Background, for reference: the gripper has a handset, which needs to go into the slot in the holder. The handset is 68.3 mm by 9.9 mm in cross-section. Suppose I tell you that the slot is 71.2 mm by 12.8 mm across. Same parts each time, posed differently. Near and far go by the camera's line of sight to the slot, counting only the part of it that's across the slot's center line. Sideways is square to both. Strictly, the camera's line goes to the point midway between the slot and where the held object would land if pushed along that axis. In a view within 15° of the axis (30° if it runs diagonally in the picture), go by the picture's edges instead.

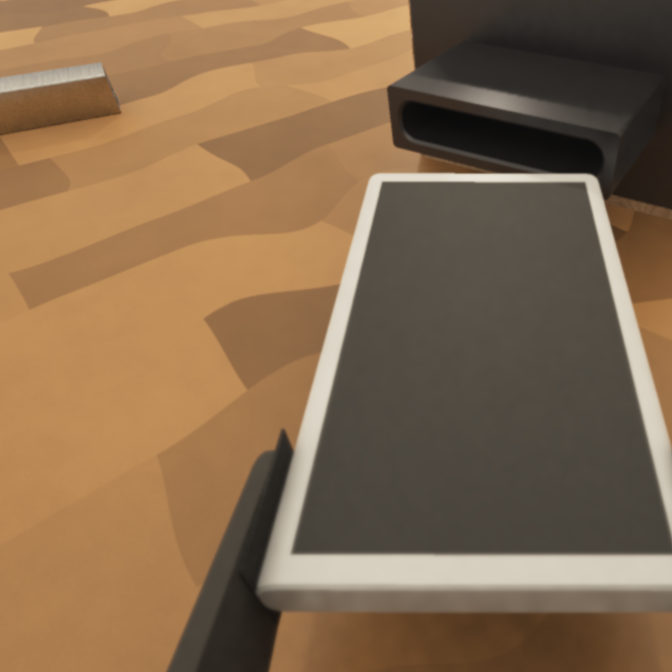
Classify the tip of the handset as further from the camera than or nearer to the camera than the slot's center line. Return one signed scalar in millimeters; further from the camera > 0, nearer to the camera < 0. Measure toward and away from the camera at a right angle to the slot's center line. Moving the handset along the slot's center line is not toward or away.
-1
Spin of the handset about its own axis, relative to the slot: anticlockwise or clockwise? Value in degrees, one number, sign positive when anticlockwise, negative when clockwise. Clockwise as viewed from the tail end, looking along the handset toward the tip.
0
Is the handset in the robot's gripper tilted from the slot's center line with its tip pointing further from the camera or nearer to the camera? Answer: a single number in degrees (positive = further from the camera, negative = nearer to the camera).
+19
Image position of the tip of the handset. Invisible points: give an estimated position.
x=483, y=188

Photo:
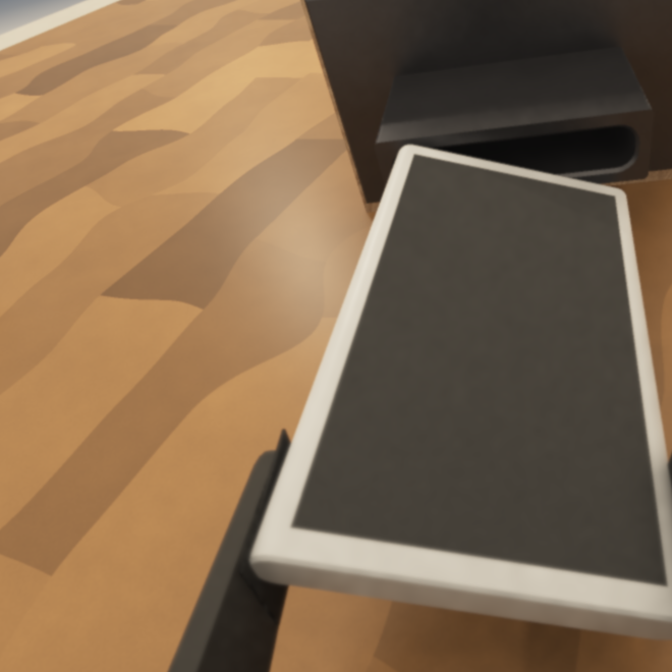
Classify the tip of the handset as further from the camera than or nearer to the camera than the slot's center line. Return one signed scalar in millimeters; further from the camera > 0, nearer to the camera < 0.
+4
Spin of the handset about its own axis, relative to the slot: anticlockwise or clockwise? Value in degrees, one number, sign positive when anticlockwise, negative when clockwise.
-18
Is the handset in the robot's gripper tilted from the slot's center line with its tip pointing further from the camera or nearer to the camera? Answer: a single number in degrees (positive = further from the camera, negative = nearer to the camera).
-1
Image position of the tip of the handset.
x=513, y=181

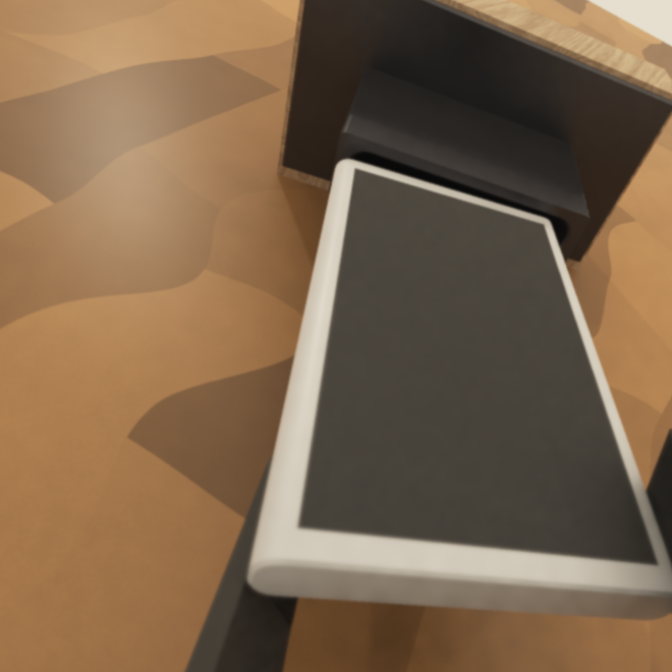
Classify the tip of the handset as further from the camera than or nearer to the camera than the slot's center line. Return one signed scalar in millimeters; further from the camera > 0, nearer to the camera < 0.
-2
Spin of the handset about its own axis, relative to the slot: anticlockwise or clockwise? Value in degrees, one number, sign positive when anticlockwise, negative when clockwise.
0
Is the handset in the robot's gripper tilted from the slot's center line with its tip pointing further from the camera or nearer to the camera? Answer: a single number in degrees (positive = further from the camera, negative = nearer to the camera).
+3
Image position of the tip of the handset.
x=448, y=203

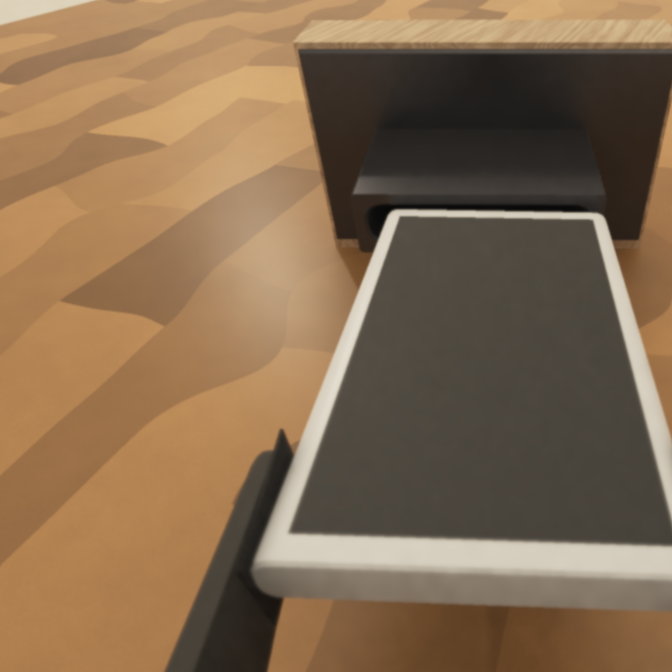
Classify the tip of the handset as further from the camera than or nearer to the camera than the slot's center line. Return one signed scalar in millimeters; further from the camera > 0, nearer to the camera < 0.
-2
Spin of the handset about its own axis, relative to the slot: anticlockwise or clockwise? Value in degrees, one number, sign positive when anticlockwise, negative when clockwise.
0
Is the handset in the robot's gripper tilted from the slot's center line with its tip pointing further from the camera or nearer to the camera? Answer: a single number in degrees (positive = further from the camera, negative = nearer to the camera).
+5
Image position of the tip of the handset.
x=496, y=225

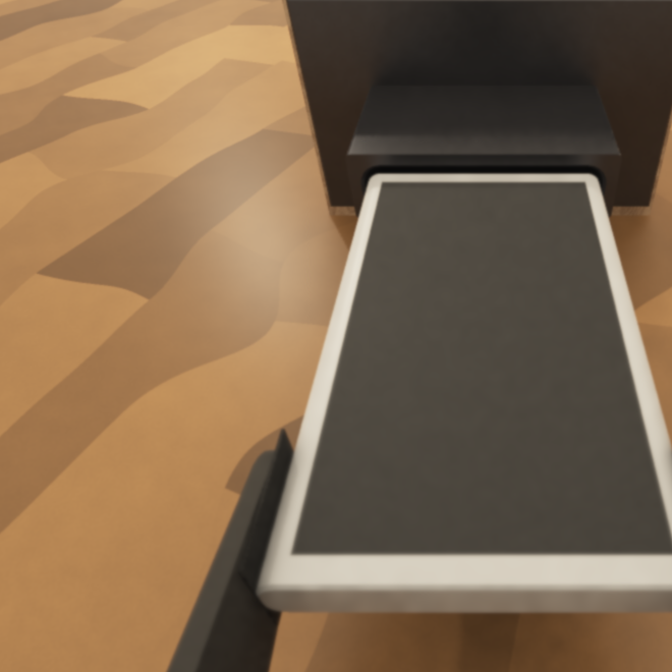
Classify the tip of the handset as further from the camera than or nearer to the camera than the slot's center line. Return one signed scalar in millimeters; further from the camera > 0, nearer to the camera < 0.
0
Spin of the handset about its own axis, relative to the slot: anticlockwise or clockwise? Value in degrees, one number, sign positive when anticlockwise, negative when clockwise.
0
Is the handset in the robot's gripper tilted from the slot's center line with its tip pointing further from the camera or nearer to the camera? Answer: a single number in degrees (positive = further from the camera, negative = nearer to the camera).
0
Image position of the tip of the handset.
x=483, y=188

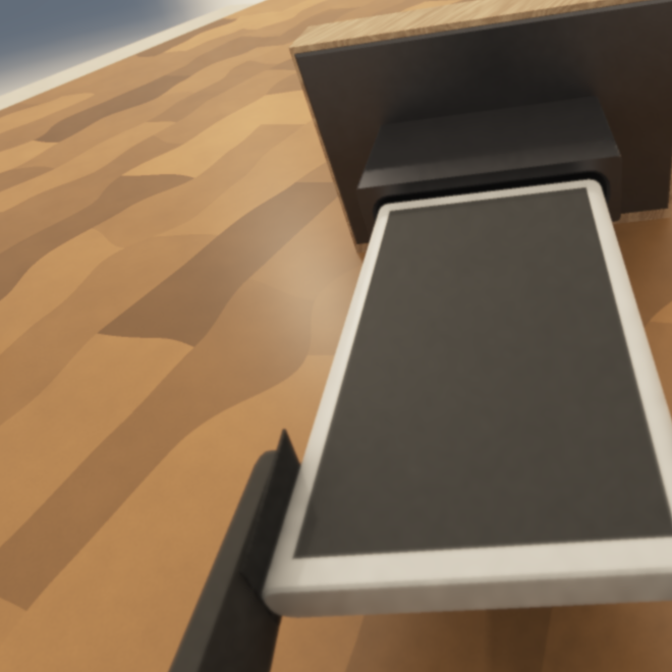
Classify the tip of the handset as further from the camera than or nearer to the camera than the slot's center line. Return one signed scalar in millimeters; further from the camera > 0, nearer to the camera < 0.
0
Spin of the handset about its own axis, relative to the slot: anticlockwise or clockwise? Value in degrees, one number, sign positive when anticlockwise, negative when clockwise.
0
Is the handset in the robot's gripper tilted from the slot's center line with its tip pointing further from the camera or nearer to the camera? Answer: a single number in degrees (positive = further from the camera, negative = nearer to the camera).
0
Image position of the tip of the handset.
x=488, y=206

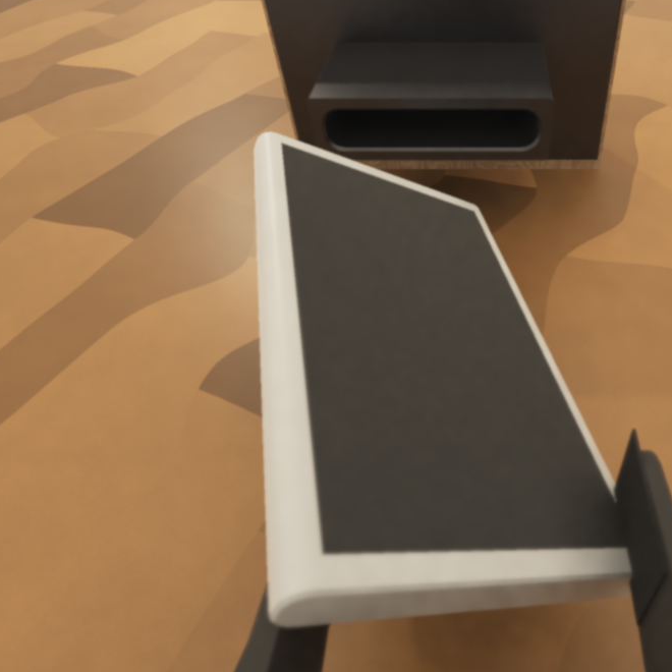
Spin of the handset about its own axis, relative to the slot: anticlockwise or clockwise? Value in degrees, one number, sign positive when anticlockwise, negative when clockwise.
-30
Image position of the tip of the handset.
x=377, y=185
